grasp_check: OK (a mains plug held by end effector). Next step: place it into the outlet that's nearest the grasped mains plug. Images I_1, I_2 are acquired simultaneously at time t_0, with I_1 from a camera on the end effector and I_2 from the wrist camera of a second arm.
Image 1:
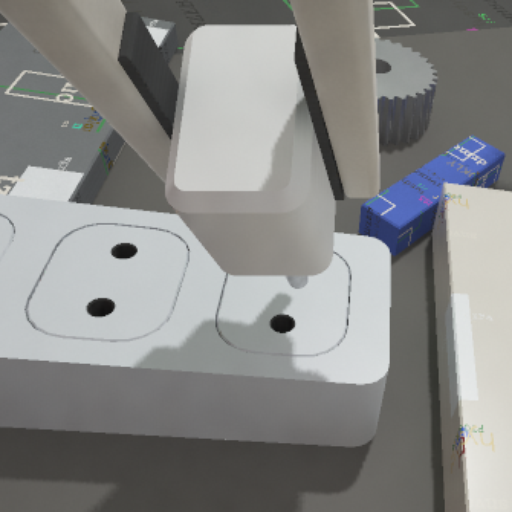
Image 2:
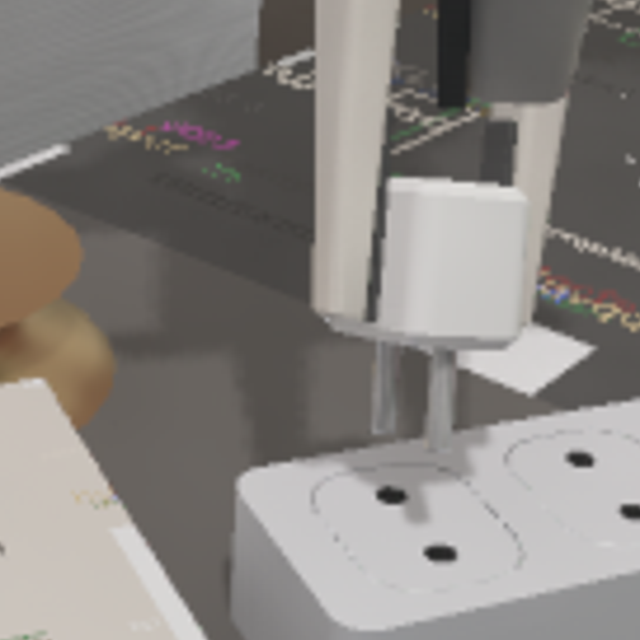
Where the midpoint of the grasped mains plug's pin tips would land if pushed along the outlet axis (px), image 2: (398, 527)
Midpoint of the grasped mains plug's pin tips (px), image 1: (301, 241)
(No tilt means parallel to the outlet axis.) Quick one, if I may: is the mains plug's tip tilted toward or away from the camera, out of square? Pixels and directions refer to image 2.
Toward
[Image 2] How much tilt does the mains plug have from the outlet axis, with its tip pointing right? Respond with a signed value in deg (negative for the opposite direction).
+2.5
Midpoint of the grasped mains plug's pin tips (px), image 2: (409, 442)
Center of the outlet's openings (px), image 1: (287, 294)
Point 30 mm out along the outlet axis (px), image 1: (284, 194)
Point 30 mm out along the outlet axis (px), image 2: (435, 377)
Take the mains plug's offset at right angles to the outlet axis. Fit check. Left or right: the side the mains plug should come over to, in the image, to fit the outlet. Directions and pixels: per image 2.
Right
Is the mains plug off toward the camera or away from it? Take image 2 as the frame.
toward
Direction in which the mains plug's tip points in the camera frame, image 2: [-0.08, 0.97, 0.21]
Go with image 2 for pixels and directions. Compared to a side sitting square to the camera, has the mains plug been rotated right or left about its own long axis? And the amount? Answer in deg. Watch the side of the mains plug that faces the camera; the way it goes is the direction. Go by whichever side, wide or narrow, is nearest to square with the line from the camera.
30.1° right
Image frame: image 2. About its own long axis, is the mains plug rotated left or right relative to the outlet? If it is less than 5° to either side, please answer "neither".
neither
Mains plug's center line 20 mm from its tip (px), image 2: (418, 325)
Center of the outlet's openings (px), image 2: (415, 524)
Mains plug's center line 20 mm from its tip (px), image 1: (279, 192)
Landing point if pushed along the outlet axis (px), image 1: (301, 296)
